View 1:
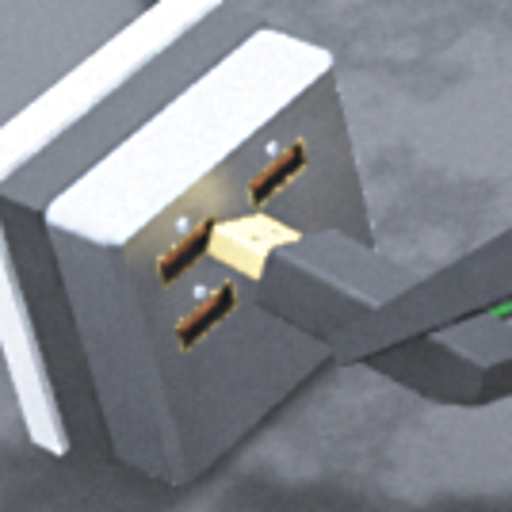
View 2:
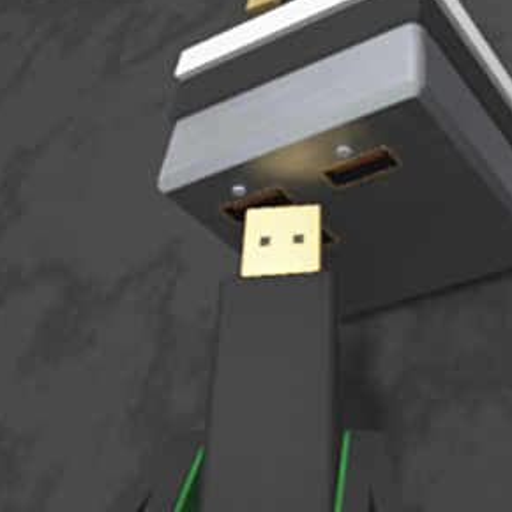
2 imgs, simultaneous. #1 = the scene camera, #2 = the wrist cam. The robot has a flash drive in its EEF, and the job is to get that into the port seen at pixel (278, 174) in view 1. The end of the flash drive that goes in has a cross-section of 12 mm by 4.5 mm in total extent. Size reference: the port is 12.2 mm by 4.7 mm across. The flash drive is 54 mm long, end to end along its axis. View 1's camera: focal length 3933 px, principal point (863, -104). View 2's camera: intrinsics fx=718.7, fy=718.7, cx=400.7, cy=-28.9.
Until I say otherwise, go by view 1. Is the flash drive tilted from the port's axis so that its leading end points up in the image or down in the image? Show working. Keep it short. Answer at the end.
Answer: Leading end at (234, 233)
50 mm back along its center line: (484, 369)
If it were straight, that would be at (479, 333)
The difference has a component of 31.7 px down in the image
At about 6.71 px/mm, that's 31.7 / 6.71 = 4.7 mm
Its back end leans asin(4.7 / 50) = 5° that way, so its leading end points up in the image
Final answer: Up

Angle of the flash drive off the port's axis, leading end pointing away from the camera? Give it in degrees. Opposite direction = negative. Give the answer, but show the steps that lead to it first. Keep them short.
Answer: If it were straight, the flash drive would be seen about 52° from end-on
It's seen about 59° from end-on
Its back end leans 59 - 52 = 7° away from the camera, so its leading end points towards the camera
Final answer: -7

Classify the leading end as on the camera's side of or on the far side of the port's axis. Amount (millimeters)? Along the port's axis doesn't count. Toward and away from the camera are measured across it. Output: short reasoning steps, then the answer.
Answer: View 1: leading end at (234, 233), port at (278, 174)
View 2: leading end at (284, 213), port at (360, 168)
Let g be the gap along the axis, d the offset away from view 1's camera, and s the offset downward in view 1
s ≈ 11.2 mm
In view 1 it looks -2.8 mm out along the axis: 0.79 g + 0.61 d - 0.01 s = -2.8
In view 2 it looks -12.2 mm across the axis (right is positive): 0.95 d - 0.3 s = -12.2
Solving: g = 3.8 mm, d = -9.3 mm
Final answer: 9.3 mm to the camera's side

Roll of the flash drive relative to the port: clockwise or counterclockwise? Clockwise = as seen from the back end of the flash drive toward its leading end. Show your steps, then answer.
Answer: Across its leading end, its midline runs from (230, 246) to (237, 220)
Matched to the port, that would run from (235, 243) to (232, 223)
So it's rolled about 30° clockwise
Final answer: Clockwise

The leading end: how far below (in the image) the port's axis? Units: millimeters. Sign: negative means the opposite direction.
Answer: +11.2

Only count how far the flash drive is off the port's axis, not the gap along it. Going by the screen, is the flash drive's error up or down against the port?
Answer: The error is down on the screen.
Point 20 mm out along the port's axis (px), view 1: (372, 211)
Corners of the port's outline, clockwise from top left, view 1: (249, 184), (300, 141), (306, 163), (255, 207)
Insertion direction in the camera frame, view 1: [-0.82, -0.26, 0.52]
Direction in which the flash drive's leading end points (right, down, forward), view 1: [-0.82, -0.38, 0.43]
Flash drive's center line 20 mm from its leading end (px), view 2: (279, 340)
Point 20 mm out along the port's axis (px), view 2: (354, 283)
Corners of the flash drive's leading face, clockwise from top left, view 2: (246, 209), (319, 204), (321, 217), (250, 221)
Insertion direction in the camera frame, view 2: [0.00, -0.61, 0.80]
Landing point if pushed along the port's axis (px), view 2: (287, 194)
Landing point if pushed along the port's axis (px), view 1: (216, 226)
